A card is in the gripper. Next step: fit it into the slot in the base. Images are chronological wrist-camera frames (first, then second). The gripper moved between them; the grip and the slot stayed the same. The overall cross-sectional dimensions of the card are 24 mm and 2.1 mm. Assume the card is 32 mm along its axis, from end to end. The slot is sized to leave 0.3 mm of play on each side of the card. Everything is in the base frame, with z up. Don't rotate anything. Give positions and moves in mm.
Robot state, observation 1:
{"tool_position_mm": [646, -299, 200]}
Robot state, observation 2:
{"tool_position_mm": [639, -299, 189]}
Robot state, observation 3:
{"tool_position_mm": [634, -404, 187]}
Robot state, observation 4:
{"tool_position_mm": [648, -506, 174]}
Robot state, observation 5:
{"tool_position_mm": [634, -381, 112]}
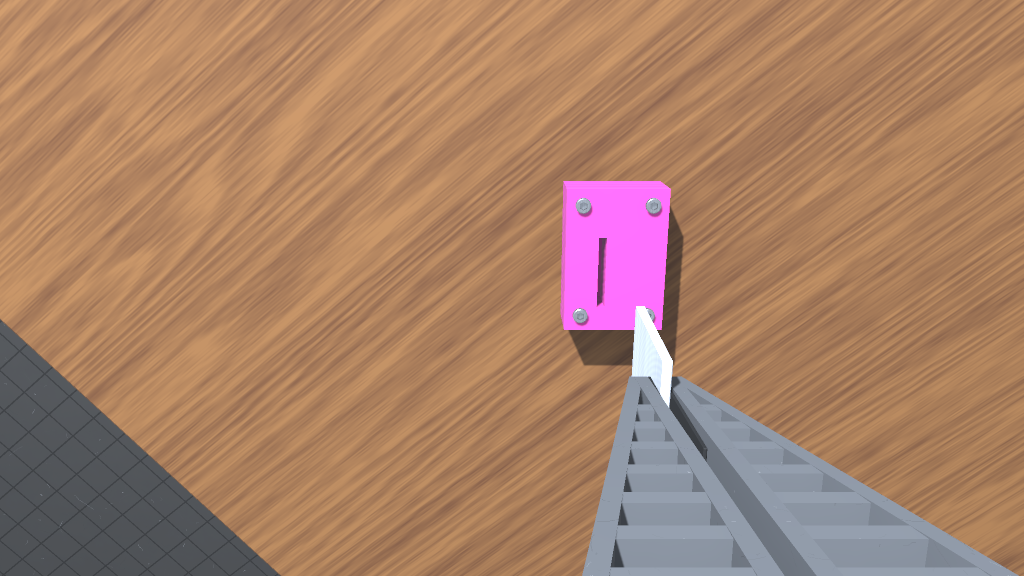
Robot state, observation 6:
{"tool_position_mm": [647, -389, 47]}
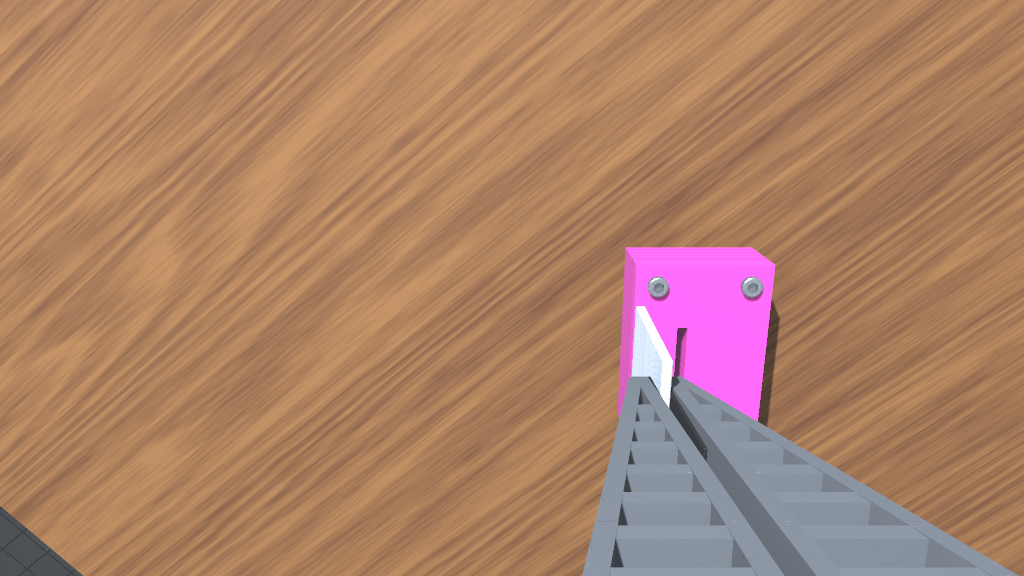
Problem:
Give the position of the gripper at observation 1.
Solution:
[646, -299, 200]
